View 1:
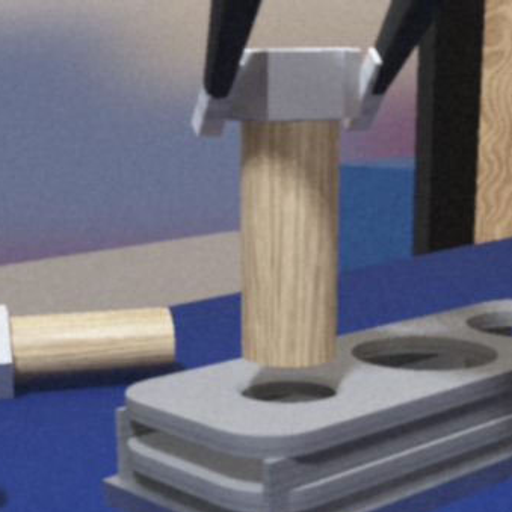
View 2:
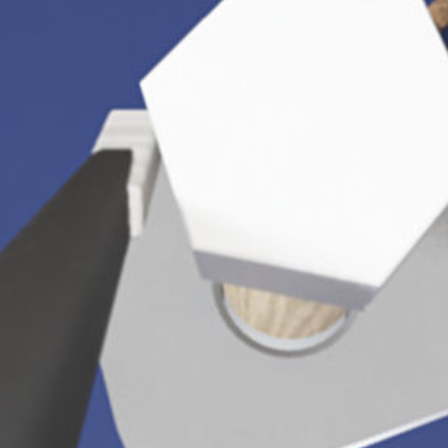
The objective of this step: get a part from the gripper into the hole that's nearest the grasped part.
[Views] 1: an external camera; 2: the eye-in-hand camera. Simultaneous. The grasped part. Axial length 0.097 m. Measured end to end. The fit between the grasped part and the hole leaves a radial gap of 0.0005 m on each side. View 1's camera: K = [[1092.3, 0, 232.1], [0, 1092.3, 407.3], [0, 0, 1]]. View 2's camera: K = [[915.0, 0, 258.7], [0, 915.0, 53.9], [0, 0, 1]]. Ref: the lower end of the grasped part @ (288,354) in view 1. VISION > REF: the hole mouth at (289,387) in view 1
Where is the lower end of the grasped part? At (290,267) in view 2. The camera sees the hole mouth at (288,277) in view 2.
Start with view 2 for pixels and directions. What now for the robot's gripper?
It's lined up and straight, so push it straight in.
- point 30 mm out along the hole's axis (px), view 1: (288,300)
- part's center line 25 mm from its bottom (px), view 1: (289,280)
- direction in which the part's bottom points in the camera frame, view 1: [0.01, 0.96, 0.30]
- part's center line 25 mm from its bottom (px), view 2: (294,241)
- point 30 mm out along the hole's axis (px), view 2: (292,247)
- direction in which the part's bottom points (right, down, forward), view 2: [0.00, 0.42, 0.91]
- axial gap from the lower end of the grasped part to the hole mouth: 12 mm
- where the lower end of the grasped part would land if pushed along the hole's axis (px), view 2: (288,277)
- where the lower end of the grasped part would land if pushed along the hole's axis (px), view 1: (289,387)
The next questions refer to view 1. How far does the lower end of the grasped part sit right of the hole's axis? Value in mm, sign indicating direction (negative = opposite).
0
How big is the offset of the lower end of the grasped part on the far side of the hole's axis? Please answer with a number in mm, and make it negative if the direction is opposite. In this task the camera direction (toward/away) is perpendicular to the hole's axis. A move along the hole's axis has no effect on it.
0
